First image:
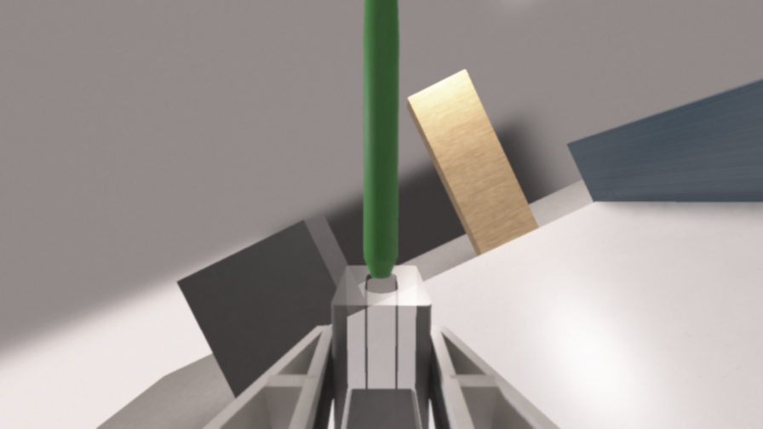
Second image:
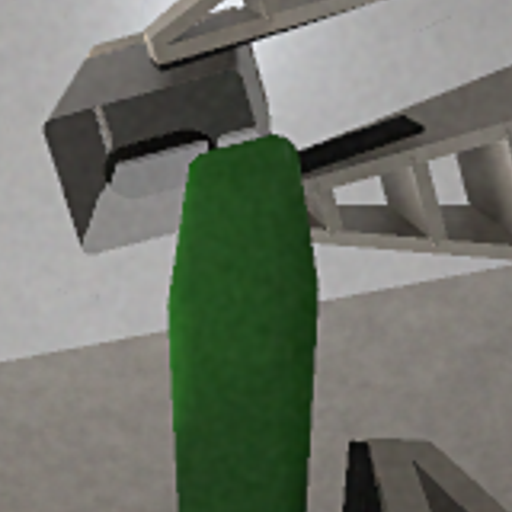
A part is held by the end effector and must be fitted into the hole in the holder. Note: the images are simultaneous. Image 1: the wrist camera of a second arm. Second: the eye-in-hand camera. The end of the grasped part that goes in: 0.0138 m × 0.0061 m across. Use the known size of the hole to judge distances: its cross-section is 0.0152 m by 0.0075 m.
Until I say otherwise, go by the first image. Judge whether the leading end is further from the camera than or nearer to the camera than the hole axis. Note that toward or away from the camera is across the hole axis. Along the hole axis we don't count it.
Nearer
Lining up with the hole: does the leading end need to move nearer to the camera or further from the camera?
Further
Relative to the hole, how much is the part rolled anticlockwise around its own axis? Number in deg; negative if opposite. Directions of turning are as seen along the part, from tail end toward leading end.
0
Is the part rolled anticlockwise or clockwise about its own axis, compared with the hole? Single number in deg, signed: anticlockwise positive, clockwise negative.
0
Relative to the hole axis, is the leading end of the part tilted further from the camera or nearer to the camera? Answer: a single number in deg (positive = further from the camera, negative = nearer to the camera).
0
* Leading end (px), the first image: (380, 271)
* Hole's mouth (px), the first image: (381, 281)
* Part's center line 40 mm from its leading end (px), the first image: (381, 56)
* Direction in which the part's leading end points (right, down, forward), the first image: [0.00, 0.99, 0.11]
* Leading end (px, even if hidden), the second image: (243, 156)
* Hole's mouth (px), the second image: (160, 164)
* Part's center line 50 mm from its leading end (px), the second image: (242, 343)
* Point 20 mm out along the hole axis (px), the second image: (147, 219)
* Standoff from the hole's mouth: 6 mm
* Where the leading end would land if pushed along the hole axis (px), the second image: (243, 143)
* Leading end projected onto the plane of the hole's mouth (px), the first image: (380, 300)
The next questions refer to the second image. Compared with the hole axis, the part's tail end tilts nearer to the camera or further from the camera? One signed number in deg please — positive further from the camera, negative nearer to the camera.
0
